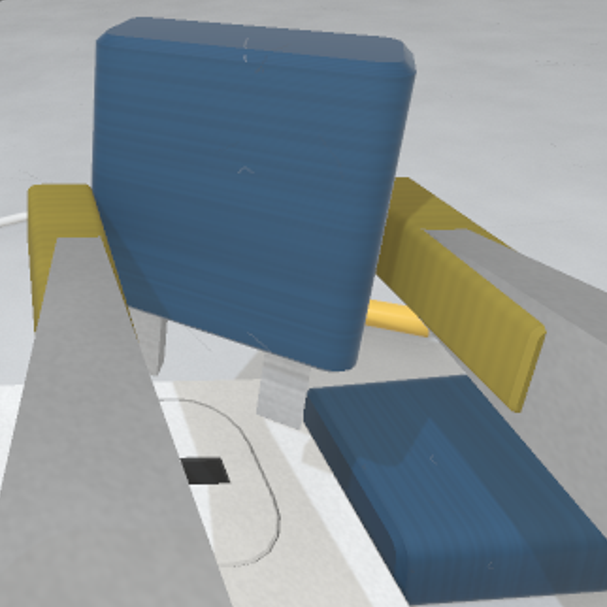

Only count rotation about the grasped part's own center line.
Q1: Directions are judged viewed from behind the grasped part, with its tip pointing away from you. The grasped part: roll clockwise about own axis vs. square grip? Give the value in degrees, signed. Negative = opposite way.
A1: 31

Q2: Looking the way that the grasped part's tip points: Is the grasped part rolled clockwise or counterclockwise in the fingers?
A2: Clockwise
